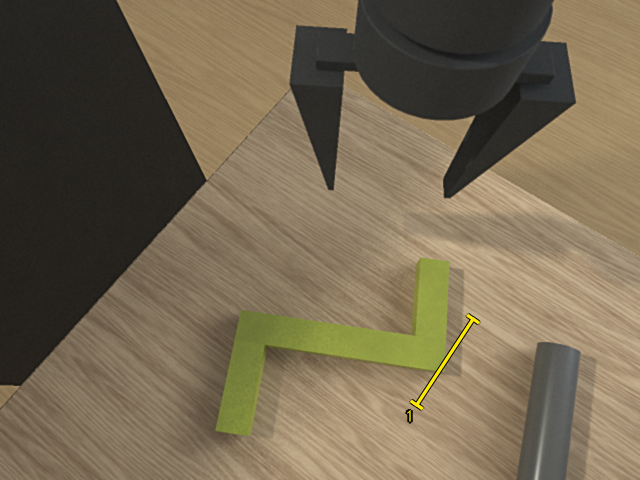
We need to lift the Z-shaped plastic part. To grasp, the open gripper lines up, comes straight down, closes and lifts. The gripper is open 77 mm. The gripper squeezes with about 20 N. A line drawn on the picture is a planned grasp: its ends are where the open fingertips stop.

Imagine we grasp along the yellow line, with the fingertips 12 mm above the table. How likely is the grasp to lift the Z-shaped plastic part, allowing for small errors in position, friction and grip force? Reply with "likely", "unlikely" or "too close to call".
unlikely
